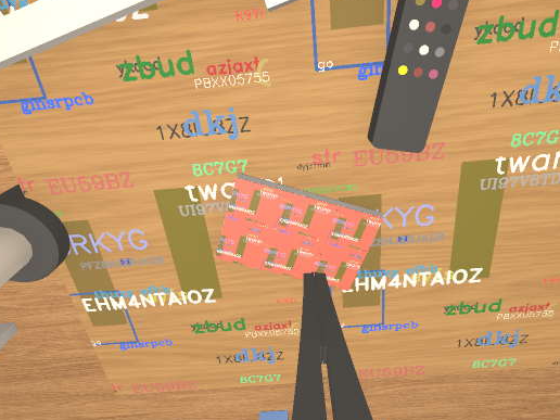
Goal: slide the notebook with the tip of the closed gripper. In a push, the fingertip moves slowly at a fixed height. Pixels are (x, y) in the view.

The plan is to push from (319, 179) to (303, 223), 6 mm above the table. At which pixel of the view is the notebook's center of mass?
(296, 235)

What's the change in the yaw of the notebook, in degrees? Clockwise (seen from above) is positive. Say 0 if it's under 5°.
0
